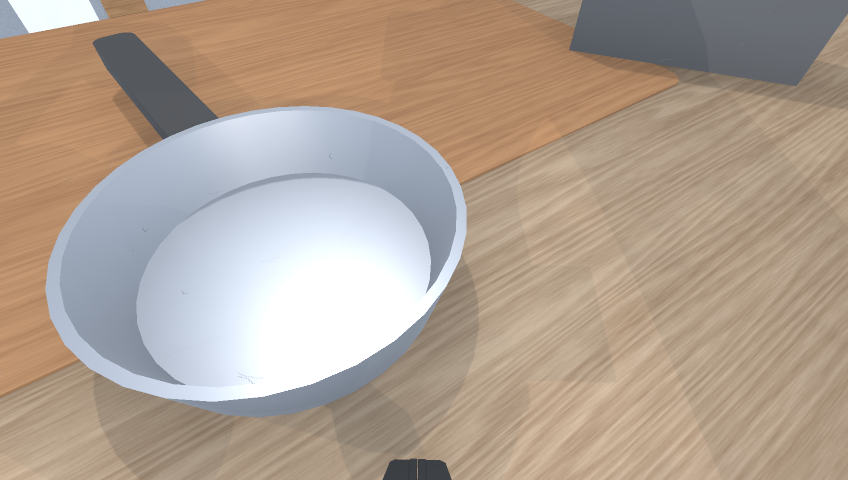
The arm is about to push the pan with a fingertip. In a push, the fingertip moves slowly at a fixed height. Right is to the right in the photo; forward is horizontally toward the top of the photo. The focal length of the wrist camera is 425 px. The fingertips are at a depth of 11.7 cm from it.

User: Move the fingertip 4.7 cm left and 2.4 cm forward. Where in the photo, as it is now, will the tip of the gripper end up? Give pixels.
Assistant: [266, 381]

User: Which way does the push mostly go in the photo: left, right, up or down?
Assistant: left

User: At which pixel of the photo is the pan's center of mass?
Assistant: [271, 231]

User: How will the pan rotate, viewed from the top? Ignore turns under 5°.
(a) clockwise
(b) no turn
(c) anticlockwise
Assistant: a
